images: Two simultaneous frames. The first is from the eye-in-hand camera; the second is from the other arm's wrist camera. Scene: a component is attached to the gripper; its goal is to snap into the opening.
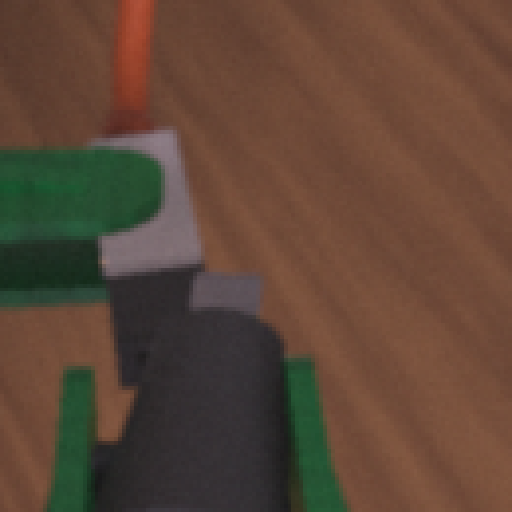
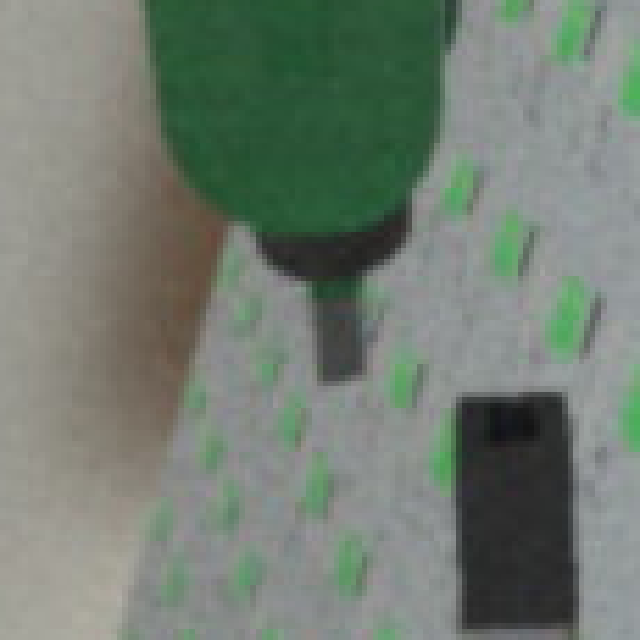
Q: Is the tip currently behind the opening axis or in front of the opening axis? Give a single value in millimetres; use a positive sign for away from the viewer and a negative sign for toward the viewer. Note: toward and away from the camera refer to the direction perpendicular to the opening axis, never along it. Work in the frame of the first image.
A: -8.4
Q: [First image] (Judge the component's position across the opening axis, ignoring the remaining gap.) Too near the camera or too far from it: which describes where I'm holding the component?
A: Too near the camera.
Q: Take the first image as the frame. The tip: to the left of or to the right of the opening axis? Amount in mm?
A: right, 6.7 mm
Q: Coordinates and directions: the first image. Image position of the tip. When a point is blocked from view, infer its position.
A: [229, 284]
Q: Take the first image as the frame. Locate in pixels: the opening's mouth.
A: [168, 359]
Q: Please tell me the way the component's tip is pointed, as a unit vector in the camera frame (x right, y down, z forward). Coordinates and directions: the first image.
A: [0.13, -0.43, 0.90]
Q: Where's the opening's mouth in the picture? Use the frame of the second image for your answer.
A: [512, 424]
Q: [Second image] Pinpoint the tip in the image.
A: [346, 356]
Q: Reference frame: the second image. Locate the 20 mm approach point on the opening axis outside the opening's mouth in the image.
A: [497, 57]
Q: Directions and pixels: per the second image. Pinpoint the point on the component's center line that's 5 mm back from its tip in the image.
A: [339, 280]
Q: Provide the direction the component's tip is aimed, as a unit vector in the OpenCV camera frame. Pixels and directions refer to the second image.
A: [0.04, 0.88, 0.48]
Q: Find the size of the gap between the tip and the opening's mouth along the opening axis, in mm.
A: 2.0 mm
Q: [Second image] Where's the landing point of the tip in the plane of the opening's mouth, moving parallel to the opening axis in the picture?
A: [348, 389]
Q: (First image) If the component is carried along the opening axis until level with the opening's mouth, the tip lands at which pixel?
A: [226, 270]
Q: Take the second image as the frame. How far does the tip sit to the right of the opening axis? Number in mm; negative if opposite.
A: -8.7
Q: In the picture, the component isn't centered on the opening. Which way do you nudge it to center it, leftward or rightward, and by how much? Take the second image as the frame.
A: Rightward, 8.7 mm
